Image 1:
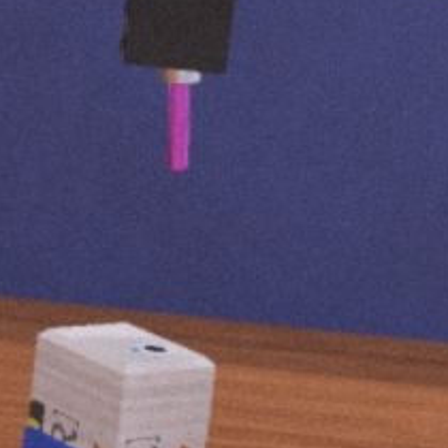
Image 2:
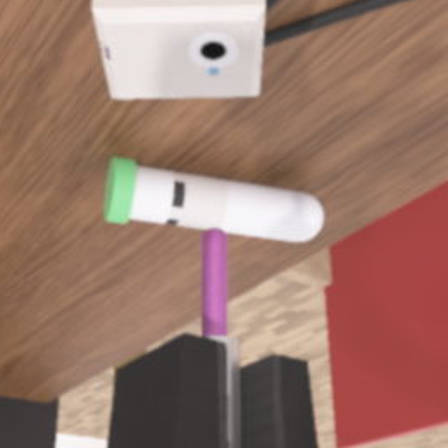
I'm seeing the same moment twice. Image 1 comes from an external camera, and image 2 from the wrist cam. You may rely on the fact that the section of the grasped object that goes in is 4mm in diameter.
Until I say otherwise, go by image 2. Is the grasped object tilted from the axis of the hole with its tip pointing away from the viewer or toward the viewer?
Toward
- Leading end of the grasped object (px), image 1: [177, 169]
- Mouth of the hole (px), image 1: [155, 349]
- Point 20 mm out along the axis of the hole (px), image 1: [166, 251]
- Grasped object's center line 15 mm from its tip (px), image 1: [178, 94]
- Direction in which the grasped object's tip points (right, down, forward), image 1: [-0.01, 0.99, 0.15]
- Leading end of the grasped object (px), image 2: [214, 231]
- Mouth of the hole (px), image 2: [213, 50]
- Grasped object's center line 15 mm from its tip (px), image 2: [214, 322]
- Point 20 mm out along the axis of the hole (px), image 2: [214, 145]
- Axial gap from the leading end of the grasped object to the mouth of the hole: 36.6 mm
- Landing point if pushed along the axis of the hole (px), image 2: [212, 48]
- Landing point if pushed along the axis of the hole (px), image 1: [156, 348]

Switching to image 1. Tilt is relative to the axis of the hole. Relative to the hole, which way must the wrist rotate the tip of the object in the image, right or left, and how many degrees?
Left, 6 degrees

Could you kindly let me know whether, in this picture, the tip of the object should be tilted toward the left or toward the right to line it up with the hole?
The tip should be tilted toward the left.
